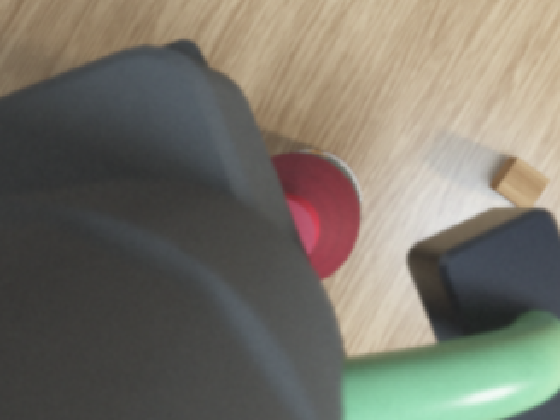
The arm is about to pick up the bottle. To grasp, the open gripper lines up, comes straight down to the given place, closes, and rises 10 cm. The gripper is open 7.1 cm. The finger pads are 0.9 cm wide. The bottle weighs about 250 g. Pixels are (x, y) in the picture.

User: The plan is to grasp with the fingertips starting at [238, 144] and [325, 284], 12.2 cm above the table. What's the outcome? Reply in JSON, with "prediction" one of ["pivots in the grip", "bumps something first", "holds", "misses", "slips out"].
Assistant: {"prediction": "holds"}
